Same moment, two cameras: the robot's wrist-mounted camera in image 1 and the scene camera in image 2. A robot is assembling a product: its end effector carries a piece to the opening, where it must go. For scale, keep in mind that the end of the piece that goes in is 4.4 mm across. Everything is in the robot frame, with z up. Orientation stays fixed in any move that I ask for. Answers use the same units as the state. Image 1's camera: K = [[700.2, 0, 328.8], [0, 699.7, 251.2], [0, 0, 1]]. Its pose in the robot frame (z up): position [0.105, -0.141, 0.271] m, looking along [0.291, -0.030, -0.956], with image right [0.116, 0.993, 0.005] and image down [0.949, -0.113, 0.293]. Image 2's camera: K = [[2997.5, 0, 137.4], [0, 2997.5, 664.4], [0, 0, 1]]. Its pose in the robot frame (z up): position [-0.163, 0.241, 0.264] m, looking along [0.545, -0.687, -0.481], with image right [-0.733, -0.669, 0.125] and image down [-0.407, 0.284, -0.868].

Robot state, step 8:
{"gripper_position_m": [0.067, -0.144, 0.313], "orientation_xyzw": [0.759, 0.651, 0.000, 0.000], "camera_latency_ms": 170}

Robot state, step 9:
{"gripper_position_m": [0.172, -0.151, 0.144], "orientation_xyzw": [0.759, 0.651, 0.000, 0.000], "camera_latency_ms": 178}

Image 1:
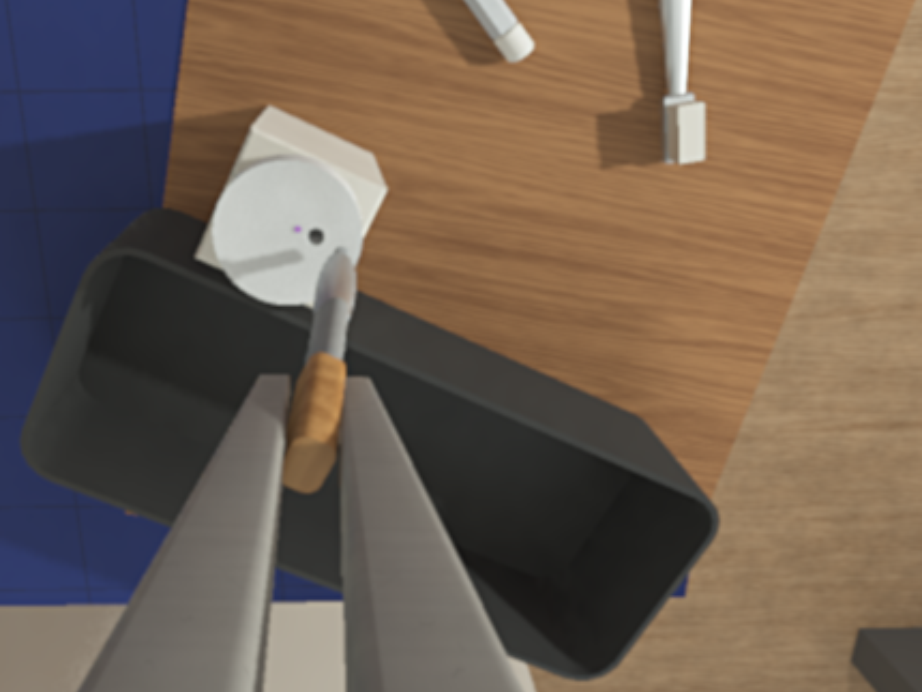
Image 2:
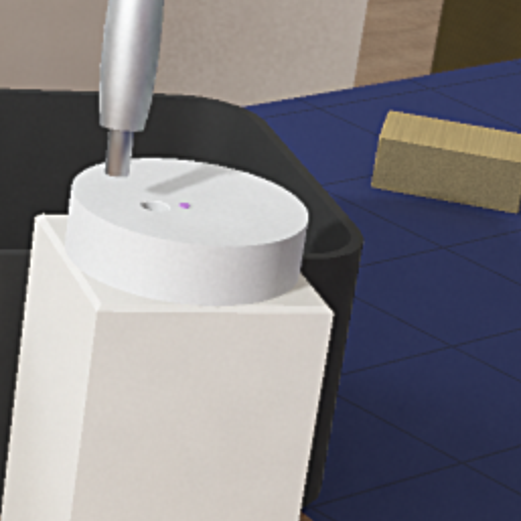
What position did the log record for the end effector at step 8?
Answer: [0.067, -0.144, 0.313]
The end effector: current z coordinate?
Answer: 0.144
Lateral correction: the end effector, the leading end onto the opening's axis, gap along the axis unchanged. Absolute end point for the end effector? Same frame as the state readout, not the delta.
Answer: [0.168, -0.158, 0.144]
